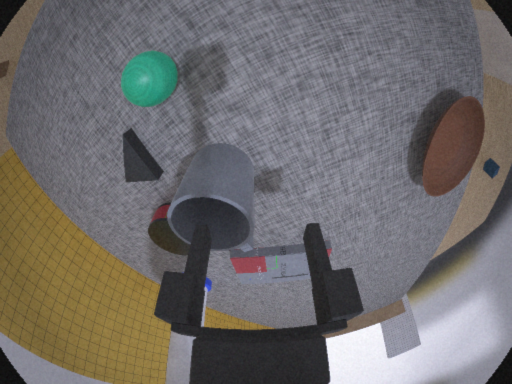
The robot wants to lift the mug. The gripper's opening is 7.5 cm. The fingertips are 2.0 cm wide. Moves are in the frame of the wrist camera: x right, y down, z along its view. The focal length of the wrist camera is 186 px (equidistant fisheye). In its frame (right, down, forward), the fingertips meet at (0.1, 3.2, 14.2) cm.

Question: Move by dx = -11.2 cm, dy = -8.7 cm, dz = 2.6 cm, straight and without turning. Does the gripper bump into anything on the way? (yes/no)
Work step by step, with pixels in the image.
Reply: Path of the gripper's tip: (257, 232) to (150, 139)
Height above the table: 9.1 cm to 1.4 cm
After 2.5 cm, a finger hits the mug at (173, 209).
Answer: yes
